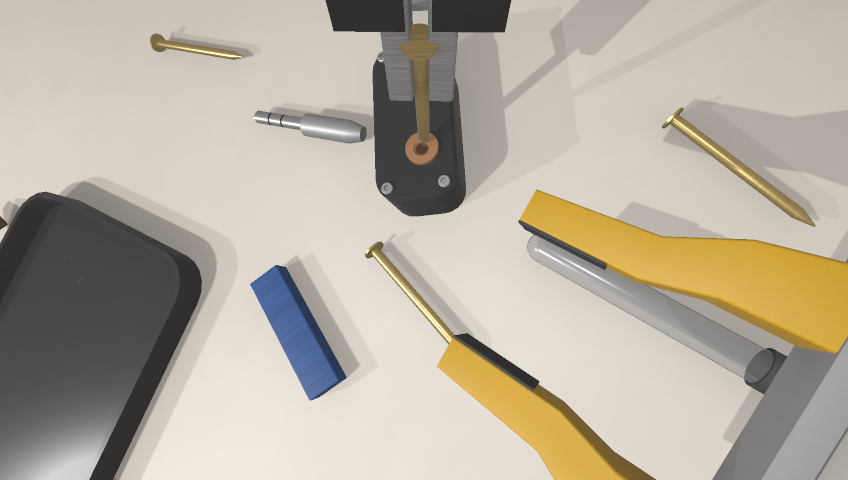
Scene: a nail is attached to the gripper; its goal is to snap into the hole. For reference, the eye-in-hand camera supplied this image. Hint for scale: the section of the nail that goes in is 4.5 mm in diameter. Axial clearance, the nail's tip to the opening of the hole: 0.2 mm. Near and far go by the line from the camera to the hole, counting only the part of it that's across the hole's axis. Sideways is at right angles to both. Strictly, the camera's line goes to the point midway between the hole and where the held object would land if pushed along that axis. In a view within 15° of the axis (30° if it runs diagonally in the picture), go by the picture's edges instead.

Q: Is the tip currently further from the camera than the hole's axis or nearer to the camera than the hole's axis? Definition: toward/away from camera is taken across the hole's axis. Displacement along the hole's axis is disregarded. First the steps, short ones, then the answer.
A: Tip at (424, 143), hole at (421, 147)
Gap along the axis ≈ 0.2 mm
Pushed straight in, it lands at (424, 143)
Its miss has a component of 1.8 px further from the camera
Scale that way ≈ 2.27 px/mm
Offset = 1.8 / 2.27 = 0.8 mm
=> Further
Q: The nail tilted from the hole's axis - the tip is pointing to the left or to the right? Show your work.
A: Tip at (424, 143)
50 mm back along its center line: (420, 70)
If it were straight, that would be at (384, 72)
The difference has a component of 32.1 px to the right
At about 3.58 px/mm, that's 32.1 / 3.58 = 9.0 mm
Its back end leans asin(9.0 / 50) = 10° that way, so its tip points to the left
=> Left
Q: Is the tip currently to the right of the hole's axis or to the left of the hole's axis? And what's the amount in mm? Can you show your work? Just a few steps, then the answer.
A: Tip at (424, 143), hole at (421, 147)
Gap along the axis ≈ 0.2 mm
Pushed straight in, it lands at (424, 143)
Its miss has a component of 4.2 px to the right
Scale that way ≈ 2.52 px/mm
Offset = 4.2 / 2.52 = 1.7 mm
=> 1.7 mm right
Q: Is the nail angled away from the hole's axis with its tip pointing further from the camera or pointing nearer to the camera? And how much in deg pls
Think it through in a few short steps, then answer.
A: Tip at (424, 143)
50 mm back along its center line: (420, 70)
If it were straight, that would be at (384, 72)
The difference has a component of 15.7 px nearer to the camera
At about 3.03 px/mm, that's 15.7 / 3.03 = 5.2 mm
Its back end leans asin(5.2 / 50) = 6° that way, so its tip points further from the camera
=> 6° further
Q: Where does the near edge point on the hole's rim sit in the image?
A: (424, 152)
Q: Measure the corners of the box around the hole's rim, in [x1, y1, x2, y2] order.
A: [415, 141, 427, 153]
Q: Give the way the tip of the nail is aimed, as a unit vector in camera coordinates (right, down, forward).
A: [0.03, 0.19, 0.98]
